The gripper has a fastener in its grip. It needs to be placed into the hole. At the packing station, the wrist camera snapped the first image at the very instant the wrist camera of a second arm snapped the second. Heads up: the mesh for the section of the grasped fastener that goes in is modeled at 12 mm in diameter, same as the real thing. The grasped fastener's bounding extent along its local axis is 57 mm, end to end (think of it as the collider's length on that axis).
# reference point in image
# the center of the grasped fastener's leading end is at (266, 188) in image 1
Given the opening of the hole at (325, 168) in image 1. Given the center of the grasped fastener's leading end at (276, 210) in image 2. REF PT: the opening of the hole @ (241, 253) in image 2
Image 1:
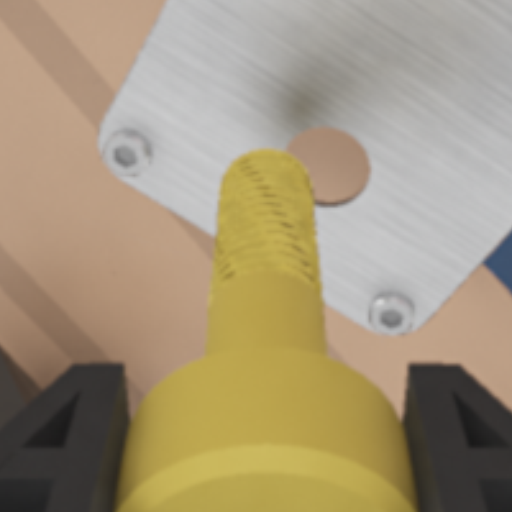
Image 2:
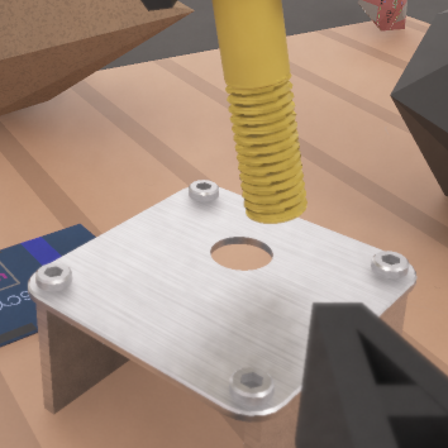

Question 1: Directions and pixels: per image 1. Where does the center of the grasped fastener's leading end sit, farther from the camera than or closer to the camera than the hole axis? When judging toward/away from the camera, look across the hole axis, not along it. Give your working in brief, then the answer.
Image 1: tip at (266, 188), hole at (325, 168)
Image 2: tip at (276, 210), hole at (241, 253)
Let g be the gap along the axis, d the offset away from image 1's camera, and s the offset to the right in image 1
s ≈ -6.7 mm
In image 1 it looks 4.4 mm out along the axis: 0.45 g + 0.89 d + 0.05 s = 4.4
In image 2 it looks 8.4 mm out along the axis: 0.85 g + 0.5 d + 0.18 s = 8.4
Solving: g = 11.6 mm, d = -0.6 mm
Answer: Closer
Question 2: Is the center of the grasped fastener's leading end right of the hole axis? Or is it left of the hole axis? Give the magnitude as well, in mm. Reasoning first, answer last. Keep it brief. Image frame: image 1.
Tip at (266, 188), hole at (325, 168)
Gap along the axis ≈ 11.7 mm
Pushed straight in, it lands at (281, 149)
Its miss has a component of 48.1 px left
Scale that way ≈ 7.22 px/mm
Offset = 48.1 / 7.22 = 6.7 mm
Answer: Left, 6.7 mm
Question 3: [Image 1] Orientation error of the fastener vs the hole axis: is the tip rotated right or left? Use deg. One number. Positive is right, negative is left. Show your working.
Tip at (266, 188)
30 mm back along its center line: (266, 337)
If it were straight, that would be at (210, 329)
The difference has a component of 55.3 px right
At about 10.32 px/mm, that's 55.3 / 10.32 = 5.4 mm
Its tail end leans asin(5.4 / 30) = 10° that way, so its tip points left
Answer: -10
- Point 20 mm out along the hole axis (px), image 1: (305, 241)
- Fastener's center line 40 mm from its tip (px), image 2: (247, 2)
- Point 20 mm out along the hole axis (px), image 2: (245, 162)
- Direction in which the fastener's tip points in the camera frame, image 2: [0.18, 0.91, 0.37]
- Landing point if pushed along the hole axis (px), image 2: (272, 262)
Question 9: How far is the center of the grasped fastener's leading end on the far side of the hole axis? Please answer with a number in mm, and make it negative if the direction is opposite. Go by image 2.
-2.7
